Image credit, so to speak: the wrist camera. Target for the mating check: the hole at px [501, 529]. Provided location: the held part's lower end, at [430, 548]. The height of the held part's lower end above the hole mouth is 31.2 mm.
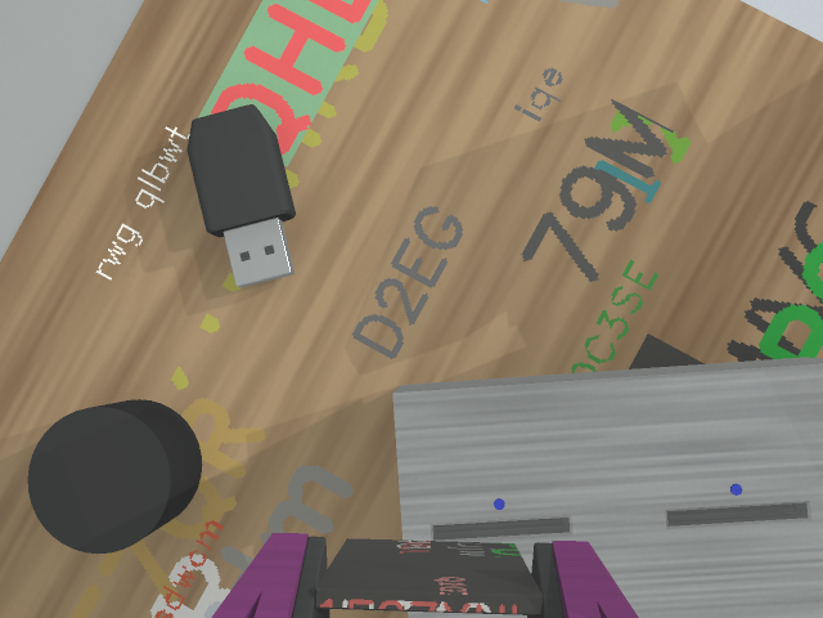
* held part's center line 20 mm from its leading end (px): [429, 577]
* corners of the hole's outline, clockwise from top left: [432, 526], [569, 517], [570, 532], [433, 541]
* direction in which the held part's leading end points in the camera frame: [0.03, 0.11, 0.99]
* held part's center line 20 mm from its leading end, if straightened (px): [426, 589]
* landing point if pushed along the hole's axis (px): [434, 505]
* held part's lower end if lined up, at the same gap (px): [514, 579]
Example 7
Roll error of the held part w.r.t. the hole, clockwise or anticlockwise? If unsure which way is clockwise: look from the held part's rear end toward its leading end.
clockwise
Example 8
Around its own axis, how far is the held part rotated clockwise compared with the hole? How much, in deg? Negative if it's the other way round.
5
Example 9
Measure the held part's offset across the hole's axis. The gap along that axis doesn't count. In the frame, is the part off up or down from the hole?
up
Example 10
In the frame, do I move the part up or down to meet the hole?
down
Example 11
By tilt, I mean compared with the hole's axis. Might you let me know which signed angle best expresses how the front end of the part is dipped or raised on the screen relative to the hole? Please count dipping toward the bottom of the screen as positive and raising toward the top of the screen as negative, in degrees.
+4°
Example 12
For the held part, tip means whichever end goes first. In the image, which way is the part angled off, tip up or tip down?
Tip down
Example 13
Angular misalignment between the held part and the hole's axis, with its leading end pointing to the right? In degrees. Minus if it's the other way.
-1
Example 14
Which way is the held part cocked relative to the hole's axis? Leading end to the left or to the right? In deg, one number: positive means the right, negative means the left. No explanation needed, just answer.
-1
